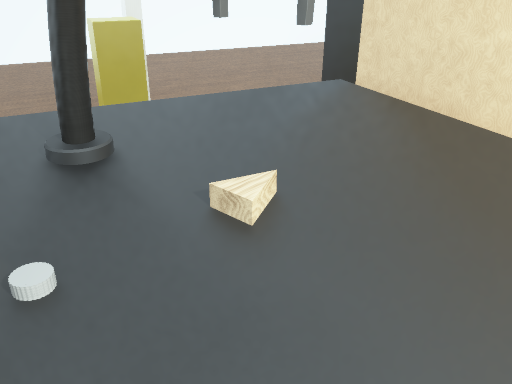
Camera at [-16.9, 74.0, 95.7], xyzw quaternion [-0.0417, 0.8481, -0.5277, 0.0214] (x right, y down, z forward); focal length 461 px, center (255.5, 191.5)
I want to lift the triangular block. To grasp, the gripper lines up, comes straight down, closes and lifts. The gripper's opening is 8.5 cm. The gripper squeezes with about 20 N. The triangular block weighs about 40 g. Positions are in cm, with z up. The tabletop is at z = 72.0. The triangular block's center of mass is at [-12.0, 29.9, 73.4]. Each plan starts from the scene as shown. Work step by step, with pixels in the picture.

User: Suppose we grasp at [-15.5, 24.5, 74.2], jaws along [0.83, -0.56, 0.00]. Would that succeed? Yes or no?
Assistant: Open fingertips: [254, 160] and [312, 179]
Their height above the table: 2.2 cm
Way in: clear.
Between the pads: nothing. They close 0.8 cm to the side of it.
Answer: No

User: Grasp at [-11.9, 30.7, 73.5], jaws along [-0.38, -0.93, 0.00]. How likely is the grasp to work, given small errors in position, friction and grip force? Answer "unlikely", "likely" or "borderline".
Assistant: Open fingertips: [224, 214] and [263, 182]
Their height above the table: 1.5 cm
Way in: a finger hits the triangular block at [268, 173].
Answer: unlikely

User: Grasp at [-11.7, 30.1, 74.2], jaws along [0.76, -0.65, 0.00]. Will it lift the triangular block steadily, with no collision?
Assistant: Open fingertips: [218, 177] and [272, 202]
Their height above the table: 2.2 cm
Way in: clear.
The fingers overlap it by 0.6 cm from their tips.
Width at the pads: 4.7 cm
Once gripped, the pads press on it about 20° from head-on.
Weight: about 40 g
Center of mass: [246, 195], 0.3 cm horizontally from the middle of where it's gripped
The pads can hold that.
Answer: Yes

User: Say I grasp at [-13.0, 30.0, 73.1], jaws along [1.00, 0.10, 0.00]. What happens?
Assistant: Open fingertips: [216, 198] and [295, 199]
Their height above the table: 1.1 cm
Way in: a finger hits the triangular block at [215, 182].
Answer: A finger hits the triangular block on the way in.
